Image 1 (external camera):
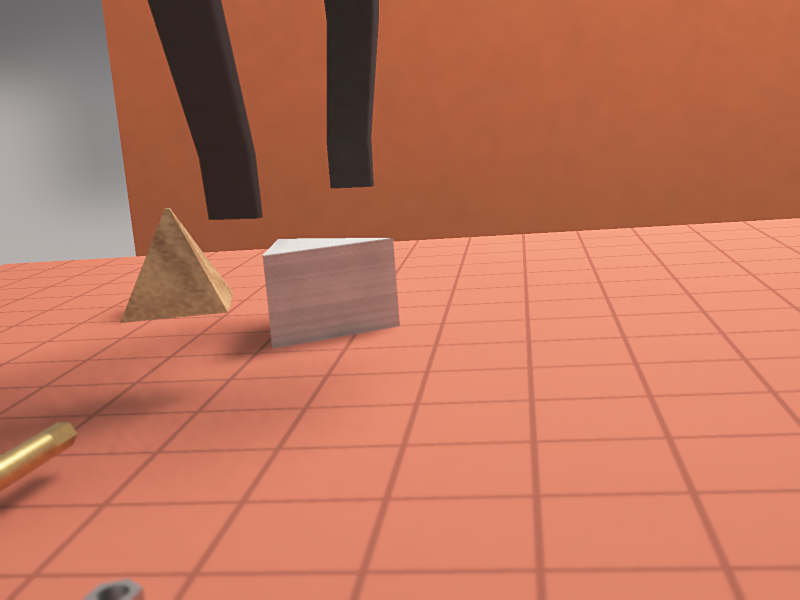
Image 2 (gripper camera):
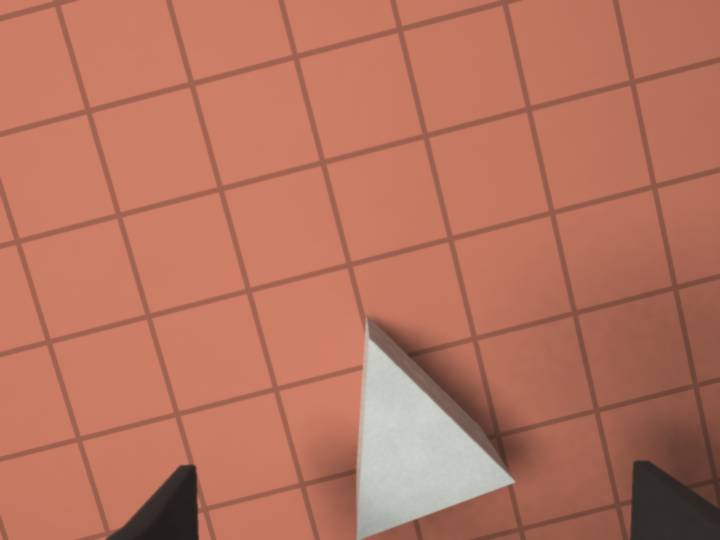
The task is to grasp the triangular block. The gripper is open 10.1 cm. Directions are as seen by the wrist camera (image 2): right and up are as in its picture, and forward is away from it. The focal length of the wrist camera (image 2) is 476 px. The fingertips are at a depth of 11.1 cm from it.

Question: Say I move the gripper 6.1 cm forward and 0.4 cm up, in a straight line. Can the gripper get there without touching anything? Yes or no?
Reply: No
